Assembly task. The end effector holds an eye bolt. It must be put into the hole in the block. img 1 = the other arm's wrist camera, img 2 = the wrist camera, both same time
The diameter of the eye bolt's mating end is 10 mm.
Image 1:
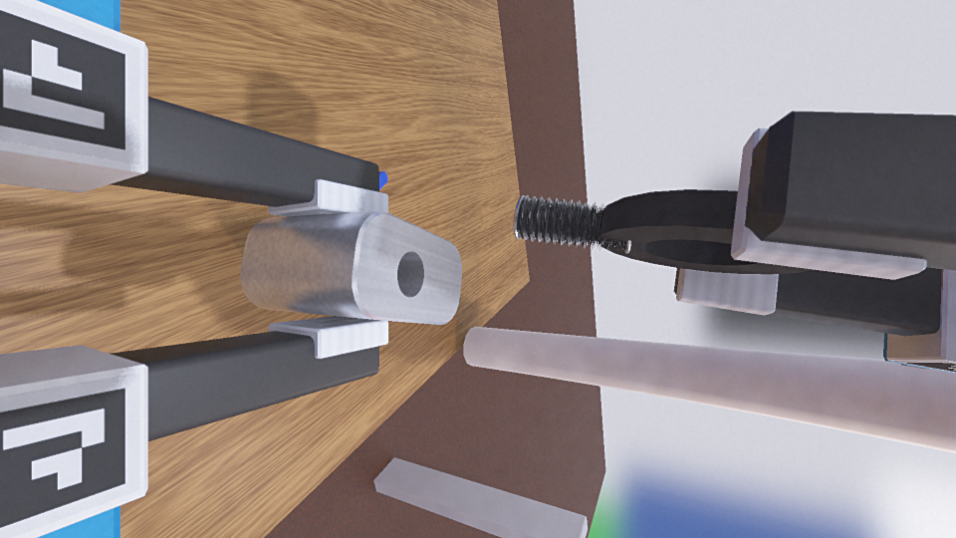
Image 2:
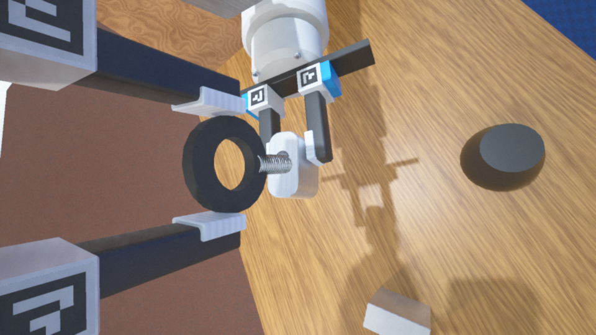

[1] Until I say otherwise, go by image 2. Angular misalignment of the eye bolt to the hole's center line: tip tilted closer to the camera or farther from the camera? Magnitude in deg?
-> 3 degrees closer
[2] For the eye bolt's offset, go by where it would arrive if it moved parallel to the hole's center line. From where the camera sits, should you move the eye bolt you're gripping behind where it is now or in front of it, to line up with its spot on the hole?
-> Behind
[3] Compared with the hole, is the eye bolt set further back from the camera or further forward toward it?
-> Further forward
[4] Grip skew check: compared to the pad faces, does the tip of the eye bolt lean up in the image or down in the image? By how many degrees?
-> 0 degrees
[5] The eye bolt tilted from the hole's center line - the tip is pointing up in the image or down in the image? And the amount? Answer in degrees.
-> 10 degrees up
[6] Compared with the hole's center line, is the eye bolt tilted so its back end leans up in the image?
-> No
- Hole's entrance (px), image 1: [411, 274]
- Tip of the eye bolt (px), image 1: [518, 217]
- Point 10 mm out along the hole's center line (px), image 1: [450, 275]
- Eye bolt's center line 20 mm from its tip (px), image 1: [613, 228]
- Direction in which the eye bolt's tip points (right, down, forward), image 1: [-0.94, -0.15, 0.31]
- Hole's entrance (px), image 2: [282, 158]
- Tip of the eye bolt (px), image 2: [284, 164]
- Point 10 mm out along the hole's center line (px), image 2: [273, 155]
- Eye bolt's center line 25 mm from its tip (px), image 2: [251, 164]
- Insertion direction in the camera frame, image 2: [0.45, 0.14, 0.88]
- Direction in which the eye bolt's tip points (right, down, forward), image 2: [0.55, -0.01, 0.84]
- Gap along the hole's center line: 2.1 cm
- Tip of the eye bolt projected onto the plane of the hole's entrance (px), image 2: [302, 169]
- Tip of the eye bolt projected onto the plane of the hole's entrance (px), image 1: [436, 220]
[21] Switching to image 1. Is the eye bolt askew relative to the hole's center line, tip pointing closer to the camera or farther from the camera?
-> Closer
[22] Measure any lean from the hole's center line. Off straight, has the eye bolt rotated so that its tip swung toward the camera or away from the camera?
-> Toward the camera
